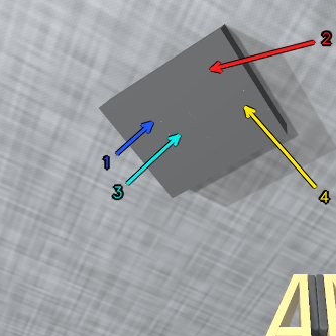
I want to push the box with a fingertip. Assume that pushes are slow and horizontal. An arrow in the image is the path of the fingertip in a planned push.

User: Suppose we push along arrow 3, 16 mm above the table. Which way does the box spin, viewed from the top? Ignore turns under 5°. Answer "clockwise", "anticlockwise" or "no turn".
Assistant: no turn
